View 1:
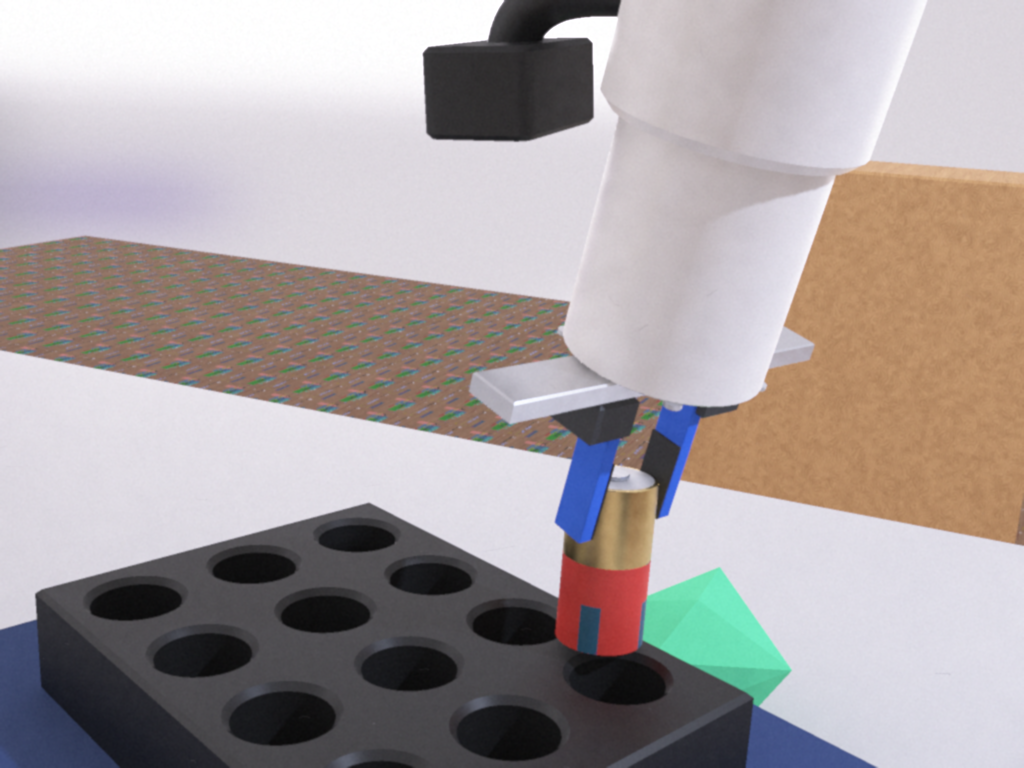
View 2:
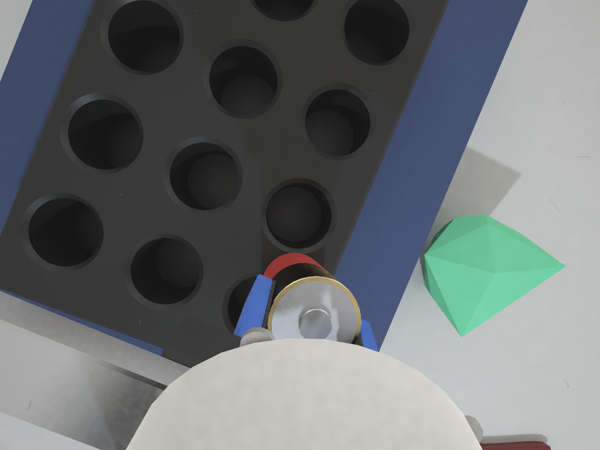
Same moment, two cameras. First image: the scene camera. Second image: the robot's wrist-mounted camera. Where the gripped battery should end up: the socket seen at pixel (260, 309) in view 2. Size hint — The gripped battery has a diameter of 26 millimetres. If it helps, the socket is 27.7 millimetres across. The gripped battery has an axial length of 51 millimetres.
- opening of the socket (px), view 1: (617, 675)
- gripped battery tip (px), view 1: (598, 637)
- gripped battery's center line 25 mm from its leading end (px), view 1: (606, 558)
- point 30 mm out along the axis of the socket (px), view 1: (625, 579)
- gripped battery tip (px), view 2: (293, 284)
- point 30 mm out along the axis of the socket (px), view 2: (257, 335)
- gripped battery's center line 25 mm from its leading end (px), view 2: (302, 300)
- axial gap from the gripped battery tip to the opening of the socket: 0.003 m
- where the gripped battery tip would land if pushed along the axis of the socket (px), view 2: (293, 282)
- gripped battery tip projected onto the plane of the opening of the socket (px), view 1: (598, 646)
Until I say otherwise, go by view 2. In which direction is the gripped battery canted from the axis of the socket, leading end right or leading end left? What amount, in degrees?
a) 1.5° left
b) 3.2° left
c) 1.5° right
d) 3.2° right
b
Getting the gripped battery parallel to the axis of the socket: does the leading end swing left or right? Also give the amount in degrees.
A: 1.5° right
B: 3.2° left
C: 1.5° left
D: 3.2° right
D
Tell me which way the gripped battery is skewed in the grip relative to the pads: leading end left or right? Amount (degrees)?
2.9° left
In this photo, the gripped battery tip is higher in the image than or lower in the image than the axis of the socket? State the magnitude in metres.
0.011 m higher
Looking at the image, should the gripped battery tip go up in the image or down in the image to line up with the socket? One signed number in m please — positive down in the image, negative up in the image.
0.011
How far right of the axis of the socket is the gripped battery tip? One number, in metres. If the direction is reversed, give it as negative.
0.014
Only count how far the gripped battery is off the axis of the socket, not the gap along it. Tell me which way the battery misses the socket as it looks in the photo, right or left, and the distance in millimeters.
Right, 14 millimeters
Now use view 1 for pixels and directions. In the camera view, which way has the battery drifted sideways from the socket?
To the left
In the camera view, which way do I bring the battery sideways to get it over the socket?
To the right
